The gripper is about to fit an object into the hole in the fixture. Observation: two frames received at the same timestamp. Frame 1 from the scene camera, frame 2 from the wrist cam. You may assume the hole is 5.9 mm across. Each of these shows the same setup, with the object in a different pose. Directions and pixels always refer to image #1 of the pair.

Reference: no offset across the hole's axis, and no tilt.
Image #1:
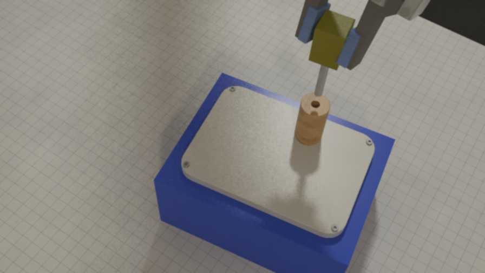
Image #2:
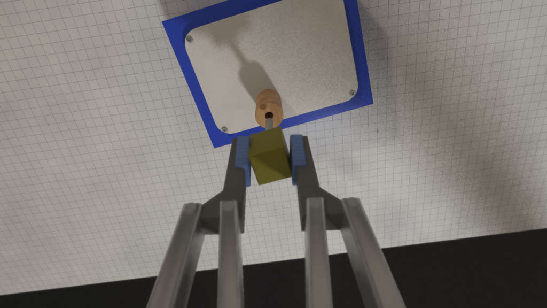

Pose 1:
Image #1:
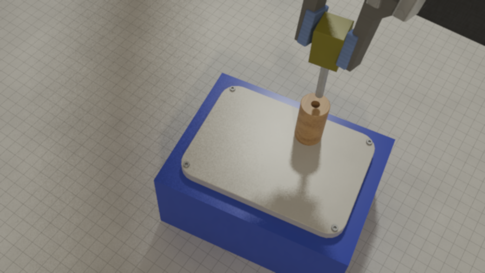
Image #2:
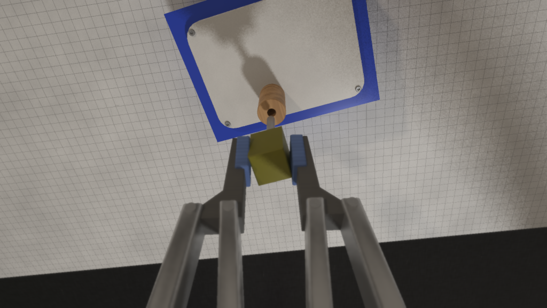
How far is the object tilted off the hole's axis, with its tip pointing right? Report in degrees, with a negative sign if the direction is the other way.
1

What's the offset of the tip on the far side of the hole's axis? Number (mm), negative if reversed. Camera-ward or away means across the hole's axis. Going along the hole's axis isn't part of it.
0.9

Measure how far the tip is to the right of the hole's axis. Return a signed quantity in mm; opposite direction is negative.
0.8

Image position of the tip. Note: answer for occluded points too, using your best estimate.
[319, 95]

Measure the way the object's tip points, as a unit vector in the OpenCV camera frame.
[-0.02, 0.56, 0.83]

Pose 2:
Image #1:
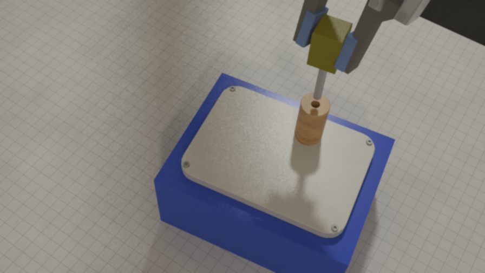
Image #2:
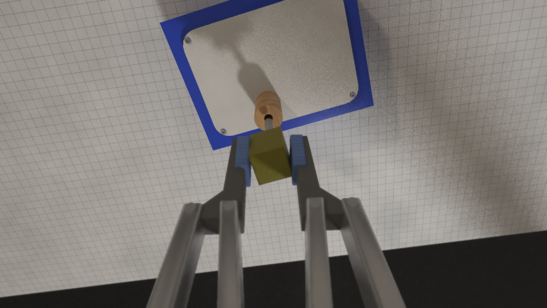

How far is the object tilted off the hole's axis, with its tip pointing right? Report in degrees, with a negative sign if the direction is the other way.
1

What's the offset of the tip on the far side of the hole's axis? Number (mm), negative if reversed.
-0.3

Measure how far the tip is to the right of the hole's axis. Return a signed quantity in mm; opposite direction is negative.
-0.2

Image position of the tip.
[317, 97]

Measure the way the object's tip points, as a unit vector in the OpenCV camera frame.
[-0.03, 0.56, 0.83]

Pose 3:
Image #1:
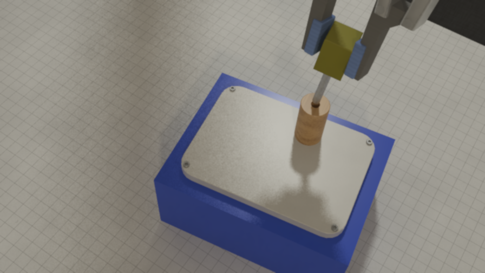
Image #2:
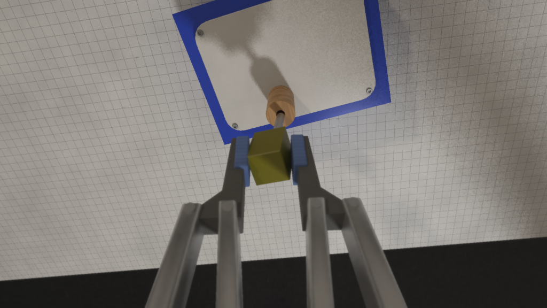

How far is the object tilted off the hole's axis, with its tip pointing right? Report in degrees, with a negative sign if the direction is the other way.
-6

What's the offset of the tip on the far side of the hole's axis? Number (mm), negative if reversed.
0.1

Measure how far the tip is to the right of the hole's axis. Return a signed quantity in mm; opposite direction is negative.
-0.2

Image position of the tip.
[315, 101]

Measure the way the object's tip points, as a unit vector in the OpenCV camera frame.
[-0.15, 0.53, 0.83]

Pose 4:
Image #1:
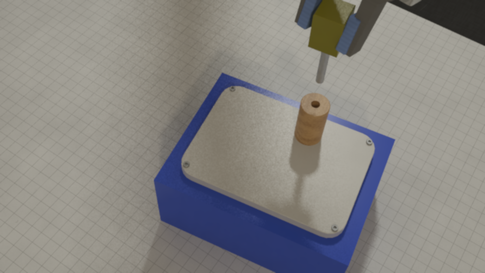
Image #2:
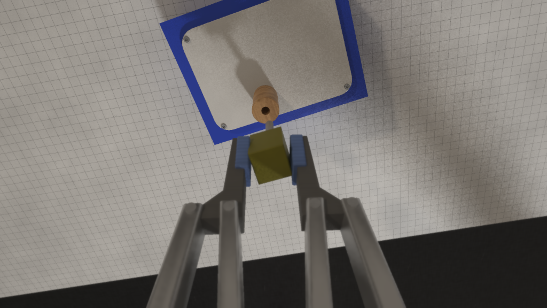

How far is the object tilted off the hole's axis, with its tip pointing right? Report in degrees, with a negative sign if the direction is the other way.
1

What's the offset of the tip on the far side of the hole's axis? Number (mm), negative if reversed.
3.4

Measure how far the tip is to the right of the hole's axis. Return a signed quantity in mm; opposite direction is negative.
-1.0

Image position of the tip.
[319, 80]

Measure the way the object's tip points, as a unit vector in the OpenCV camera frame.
[-0.02, 0.53, 0.85]

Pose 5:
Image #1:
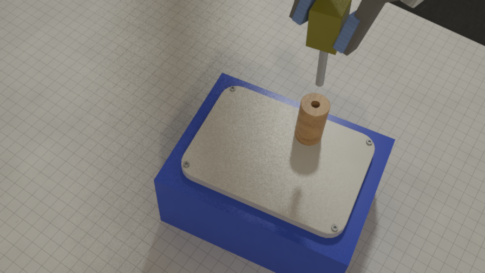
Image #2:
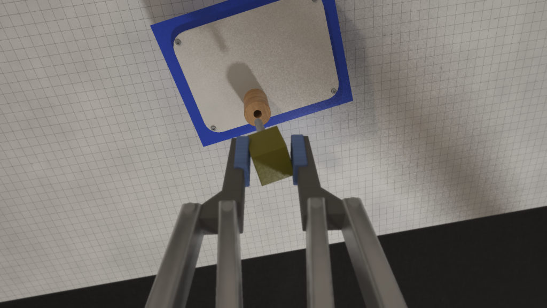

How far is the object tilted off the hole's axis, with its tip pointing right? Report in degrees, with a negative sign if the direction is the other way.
4

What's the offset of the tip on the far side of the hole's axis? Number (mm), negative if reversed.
-3.2

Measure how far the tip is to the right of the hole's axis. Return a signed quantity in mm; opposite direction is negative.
-0.7

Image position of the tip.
[319, 83]

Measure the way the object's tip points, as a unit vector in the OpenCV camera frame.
[0.01, 0.60, 0.80]
